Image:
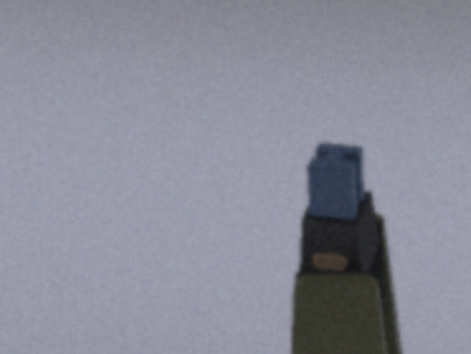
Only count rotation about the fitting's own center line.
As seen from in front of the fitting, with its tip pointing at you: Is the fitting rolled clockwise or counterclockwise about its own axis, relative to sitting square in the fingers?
Clockwise
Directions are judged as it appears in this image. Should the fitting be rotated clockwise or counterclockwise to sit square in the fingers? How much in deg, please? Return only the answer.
Counterclockwise, 11°
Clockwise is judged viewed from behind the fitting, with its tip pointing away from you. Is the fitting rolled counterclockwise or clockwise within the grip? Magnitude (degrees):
Counterclockwise, 11°
